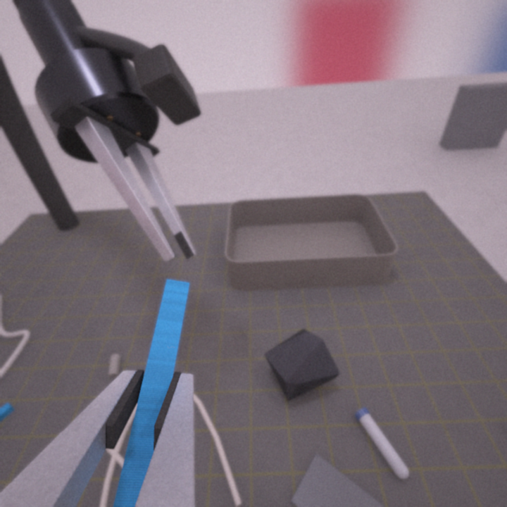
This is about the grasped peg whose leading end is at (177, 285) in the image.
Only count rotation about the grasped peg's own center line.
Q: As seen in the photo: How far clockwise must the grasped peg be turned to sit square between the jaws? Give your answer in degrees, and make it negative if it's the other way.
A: -10

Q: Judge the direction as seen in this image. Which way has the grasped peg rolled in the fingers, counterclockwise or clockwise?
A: clockwise

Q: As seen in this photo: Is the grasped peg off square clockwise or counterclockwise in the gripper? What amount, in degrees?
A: clockwise, 10 degrees

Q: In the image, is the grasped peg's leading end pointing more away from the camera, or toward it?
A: away

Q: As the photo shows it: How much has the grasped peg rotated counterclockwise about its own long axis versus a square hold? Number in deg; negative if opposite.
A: -10
